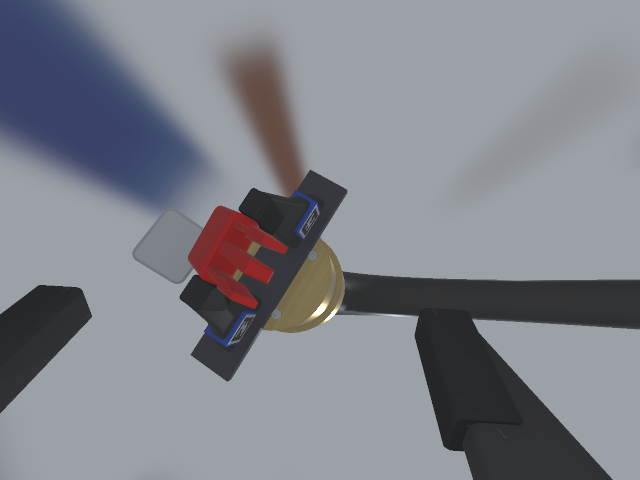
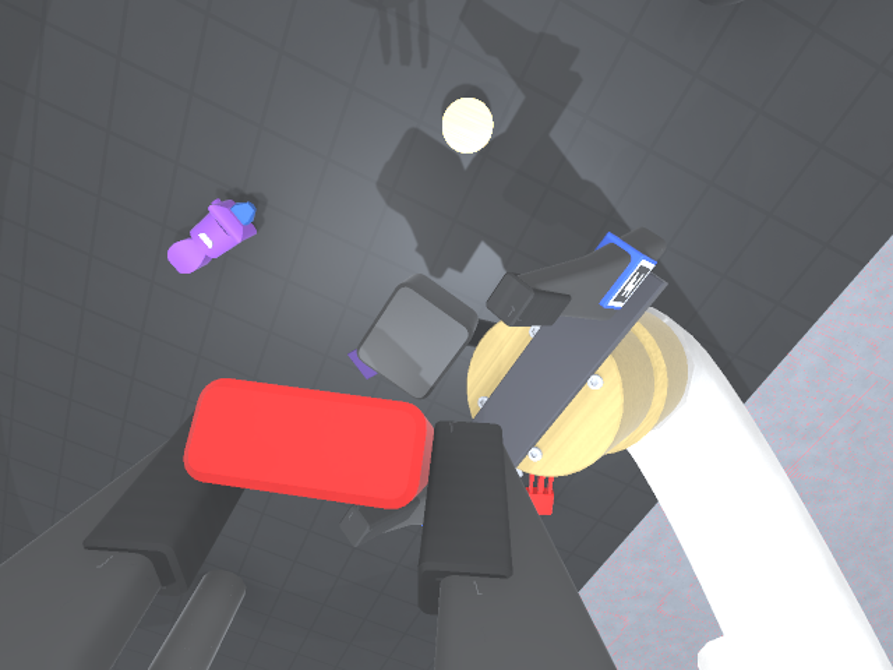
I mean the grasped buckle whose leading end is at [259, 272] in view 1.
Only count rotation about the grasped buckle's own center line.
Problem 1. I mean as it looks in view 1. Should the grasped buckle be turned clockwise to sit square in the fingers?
Yes

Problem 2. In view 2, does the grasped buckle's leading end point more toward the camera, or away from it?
Away

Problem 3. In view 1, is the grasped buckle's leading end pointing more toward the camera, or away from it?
Toward
